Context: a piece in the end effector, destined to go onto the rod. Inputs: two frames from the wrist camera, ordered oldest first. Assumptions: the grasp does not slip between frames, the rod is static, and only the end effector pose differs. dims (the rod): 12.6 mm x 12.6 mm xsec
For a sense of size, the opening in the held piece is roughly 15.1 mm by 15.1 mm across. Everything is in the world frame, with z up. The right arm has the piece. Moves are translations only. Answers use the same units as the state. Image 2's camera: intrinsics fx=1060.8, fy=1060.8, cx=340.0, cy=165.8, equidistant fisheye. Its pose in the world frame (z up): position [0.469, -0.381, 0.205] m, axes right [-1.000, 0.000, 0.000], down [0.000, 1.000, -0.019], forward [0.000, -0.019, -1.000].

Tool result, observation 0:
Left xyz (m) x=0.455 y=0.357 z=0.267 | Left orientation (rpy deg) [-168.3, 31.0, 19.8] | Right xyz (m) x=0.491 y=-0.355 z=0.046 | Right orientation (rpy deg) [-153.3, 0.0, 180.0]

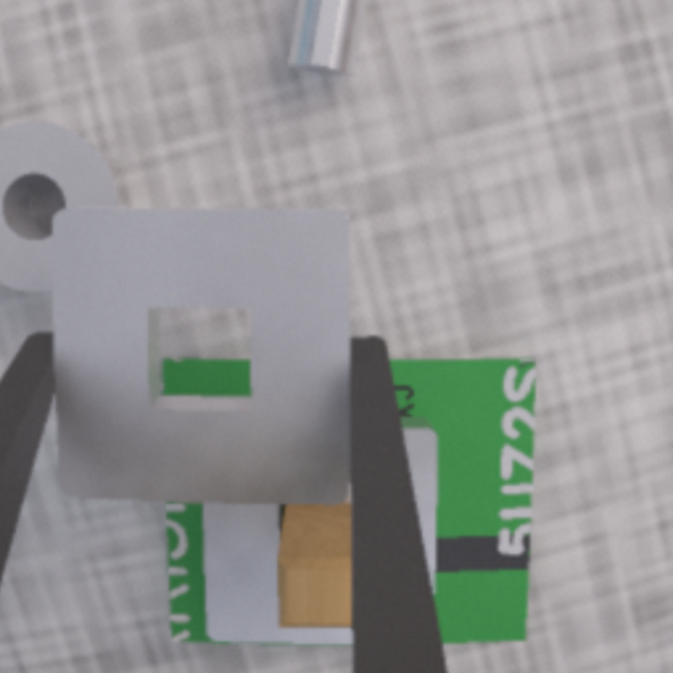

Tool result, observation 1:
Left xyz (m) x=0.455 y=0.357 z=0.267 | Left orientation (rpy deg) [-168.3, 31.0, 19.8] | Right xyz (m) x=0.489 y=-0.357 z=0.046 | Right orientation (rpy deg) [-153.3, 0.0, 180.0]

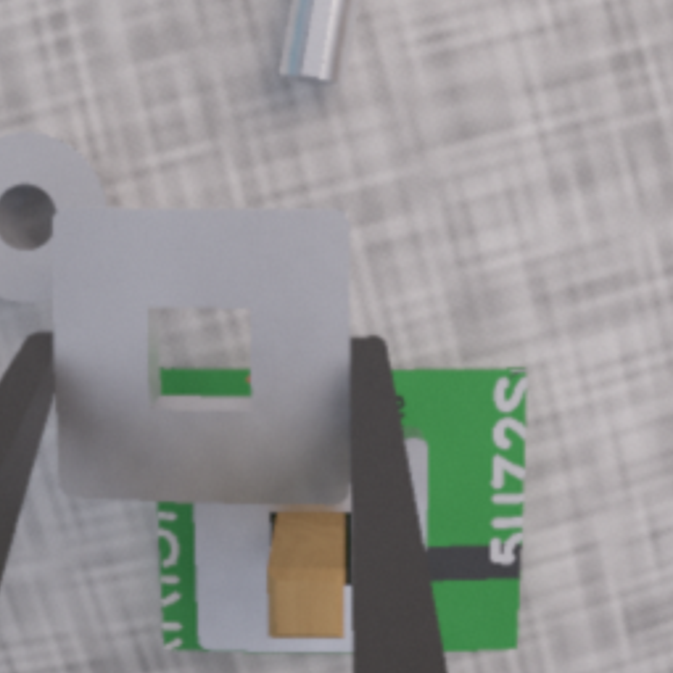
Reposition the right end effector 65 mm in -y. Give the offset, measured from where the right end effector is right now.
x=0.000 y=-0.065 z=0.000
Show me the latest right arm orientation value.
[-153.3, 0.0, 180.0]
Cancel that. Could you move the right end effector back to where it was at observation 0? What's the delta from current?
x=0.002 y=0.002 z=0.000
